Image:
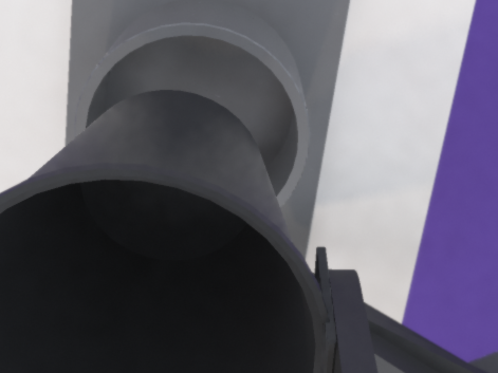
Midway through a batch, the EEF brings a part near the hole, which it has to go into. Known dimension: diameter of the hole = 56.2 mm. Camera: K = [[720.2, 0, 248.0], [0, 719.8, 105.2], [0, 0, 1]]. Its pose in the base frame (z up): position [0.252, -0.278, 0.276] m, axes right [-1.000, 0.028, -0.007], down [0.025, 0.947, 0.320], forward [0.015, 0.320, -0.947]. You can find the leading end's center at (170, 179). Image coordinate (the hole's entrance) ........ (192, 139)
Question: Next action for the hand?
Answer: It's lined up and straight, so slide it straight in.

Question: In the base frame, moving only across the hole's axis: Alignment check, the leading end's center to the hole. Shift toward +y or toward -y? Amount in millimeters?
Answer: -y, 1 mm

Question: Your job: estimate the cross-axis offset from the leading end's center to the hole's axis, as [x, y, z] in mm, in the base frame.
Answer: [-3.2, -1.0, 0.0]

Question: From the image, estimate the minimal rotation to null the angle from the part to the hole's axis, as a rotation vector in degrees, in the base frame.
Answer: [0, 0, 0]

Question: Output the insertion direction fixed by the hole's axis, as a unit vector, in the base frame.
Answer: [0.00, 0.00, -1.00]

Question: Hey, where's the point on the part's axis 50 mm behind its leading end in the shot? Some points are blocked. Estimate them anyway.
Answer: (138, 303)

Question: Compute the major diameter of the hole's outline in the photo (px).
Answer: 212 px

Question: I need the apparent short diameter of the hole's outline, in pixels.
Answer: 196 px

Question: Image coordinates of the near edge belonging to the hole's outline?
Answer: (216, 38)

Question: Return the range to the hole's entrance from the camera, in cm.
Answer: 19.1 cm

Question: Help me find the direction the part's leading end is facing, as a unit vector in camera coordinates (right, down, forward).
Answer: [0.00, -0.32, 0.95]

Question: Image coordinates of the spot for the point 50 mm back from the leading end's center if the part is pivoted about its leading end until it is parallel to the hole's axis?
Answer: (138, 303)

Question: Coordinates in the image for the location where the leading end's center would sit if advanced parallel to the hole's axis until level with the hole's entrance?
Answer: (180, 143)

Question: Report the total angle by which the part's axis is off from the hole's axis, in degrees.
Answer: 0 degrees
